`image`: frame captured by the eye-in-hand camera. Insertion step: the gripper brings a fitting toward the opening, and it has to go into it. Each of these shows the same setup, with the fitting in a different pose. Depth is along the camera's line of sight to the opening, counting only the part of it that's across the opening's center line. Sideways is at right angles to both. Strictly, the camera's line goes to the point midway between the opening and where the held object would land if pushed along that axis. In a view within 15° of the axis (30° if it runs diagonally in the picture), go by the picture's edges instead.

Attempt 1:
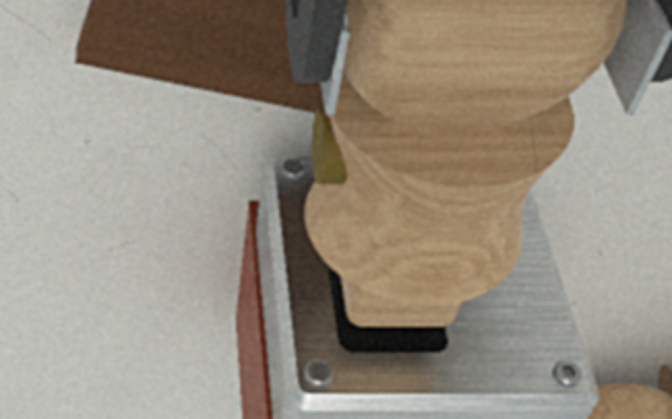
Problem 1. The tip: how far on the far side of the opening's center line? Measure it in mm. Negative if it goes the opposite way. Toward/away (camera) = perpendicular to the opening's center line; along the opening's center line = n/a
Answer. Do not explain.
0
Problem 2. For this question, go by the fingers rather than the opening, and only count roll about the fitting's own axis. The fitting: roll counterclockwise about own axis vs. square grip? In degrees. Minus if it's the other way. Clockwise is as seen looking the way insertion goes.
0.0
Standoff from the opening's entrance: 7 mm

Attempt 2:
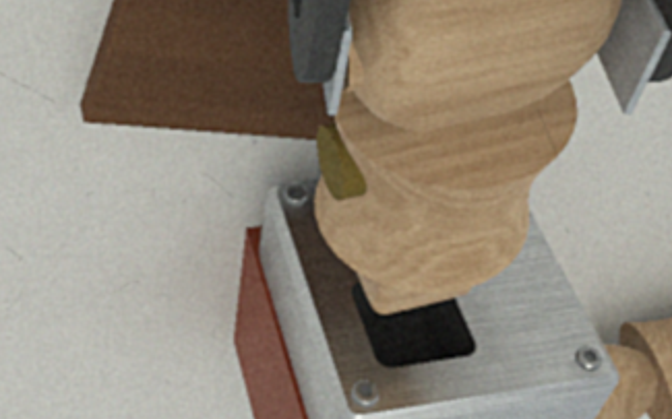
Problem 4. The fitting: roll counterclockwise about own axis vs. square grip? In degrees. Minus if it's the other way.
13.7
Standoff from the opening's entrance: 16 mm

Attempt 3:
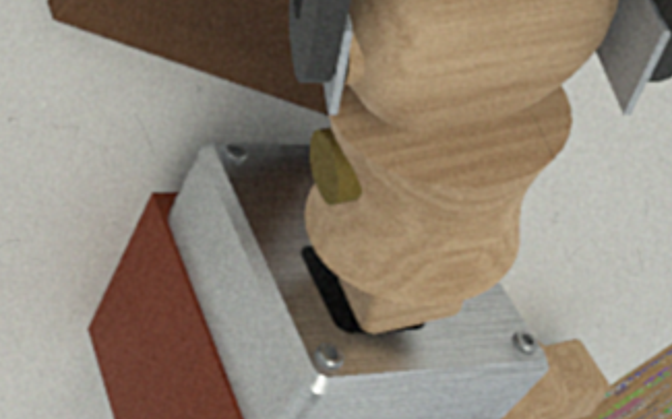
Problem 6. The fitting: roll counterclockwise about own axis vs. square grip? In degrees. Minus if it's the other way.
13.8
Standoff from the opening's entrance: 4 mm

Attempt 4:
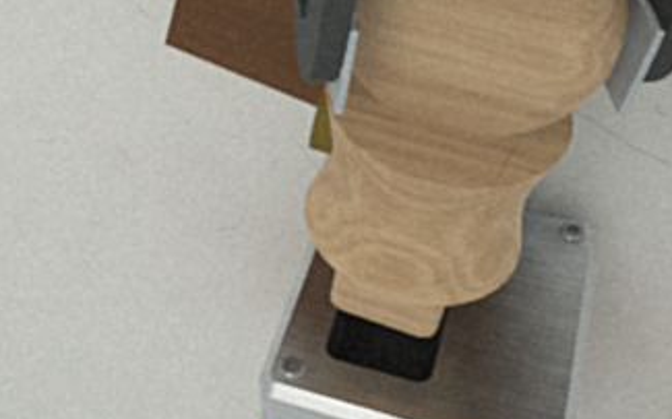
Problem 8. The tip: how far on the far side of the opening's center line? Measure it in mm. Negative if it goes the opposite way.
0
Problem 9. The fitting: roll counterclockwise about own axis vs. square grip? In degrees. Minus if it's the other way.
-23.7
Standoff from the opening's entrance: 13 mm

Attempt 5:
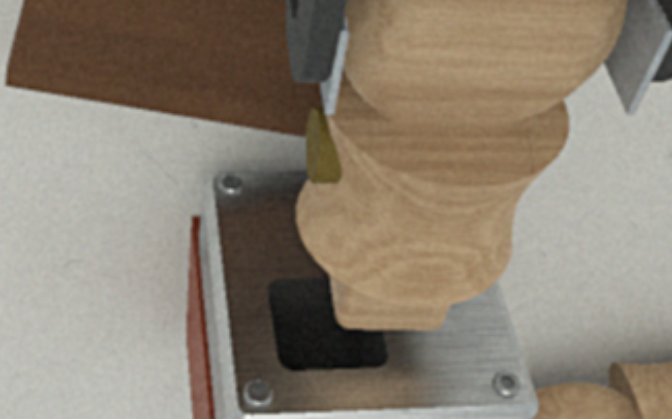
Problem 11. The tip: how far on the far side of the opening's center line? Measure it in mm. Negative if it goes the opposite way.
5
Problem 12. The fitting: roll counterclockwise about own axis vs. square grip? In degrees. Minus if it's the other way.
0.0
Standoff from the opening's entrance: 8 mm

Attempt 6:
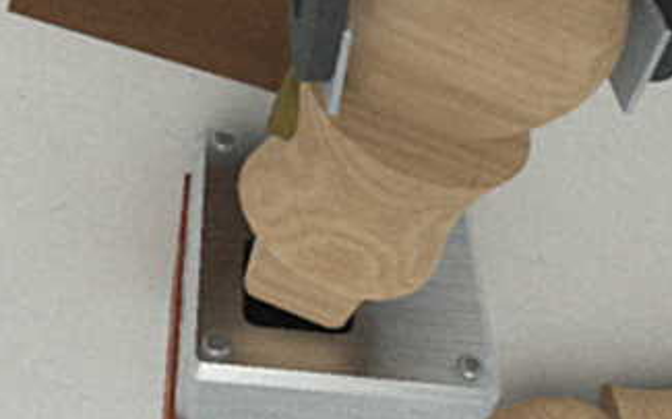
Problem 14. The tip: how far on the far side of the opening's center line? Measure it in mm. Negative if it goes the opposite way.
0
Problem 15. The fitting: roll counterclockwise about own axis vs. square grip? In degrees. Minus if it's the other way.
-16.5
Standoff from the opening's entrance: 3 mm

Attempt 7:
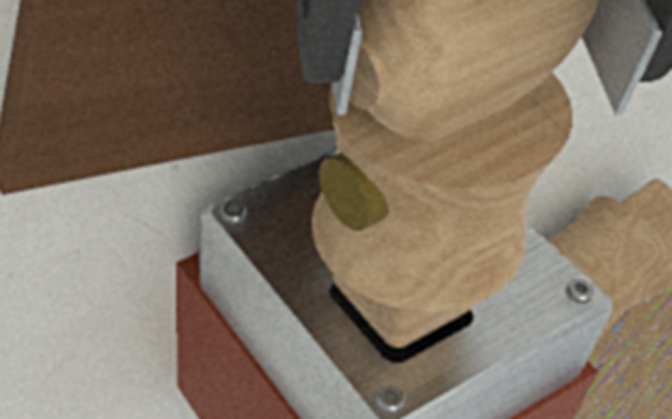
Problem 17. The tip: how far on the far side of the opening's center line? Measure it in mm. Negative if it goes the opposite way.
0
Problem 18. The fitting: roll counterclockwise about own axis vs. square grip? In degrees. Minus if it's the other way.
29.7
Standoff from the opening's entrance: 3 mm

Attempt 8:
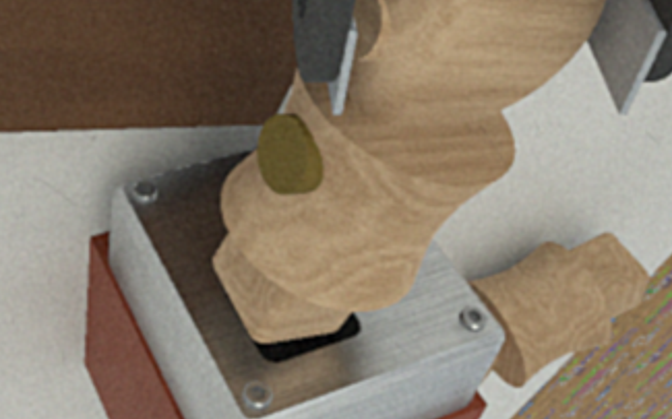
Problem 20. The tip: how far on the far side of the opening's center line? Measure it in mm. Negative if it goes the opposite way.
-2
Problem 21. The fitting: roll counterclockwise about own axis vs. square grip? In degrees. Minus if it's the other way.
23.8
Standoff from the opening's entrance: 4 mm
